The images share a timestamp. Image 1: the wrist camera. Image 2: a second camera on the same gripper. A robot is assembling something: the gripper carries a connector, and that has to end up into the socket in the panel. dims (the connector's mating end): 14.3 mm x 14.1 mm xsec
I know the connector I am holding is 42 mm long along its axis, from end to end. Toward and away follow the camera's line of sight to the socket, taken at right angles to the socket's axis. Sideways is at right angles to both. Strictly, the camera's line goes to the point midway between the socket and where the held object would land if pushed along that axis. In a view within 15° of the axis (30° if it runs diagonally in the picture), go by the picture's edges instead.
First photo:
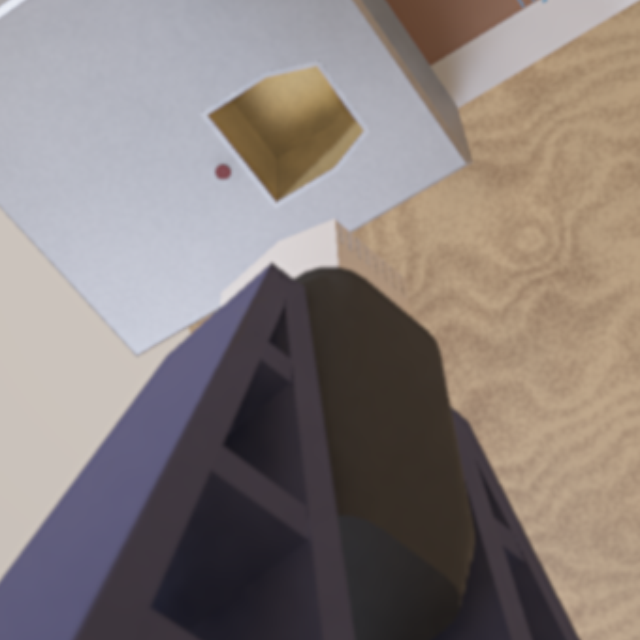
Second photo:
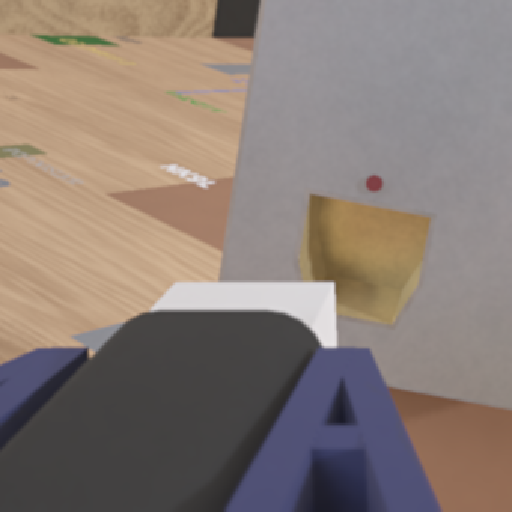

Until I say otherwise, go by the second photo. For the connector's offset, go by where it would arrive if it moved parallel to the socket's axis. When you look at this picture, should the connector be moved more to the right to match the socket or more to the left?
right
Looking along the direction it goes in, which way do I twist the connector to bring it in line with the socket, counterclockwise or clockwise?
Twist it 12° clockwise.
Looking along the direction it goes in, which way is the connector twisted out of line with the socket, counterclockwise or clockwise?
It's twisted 12° counterclockwise out of line.
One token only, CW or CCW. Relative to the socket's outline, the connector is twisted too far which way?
CCW
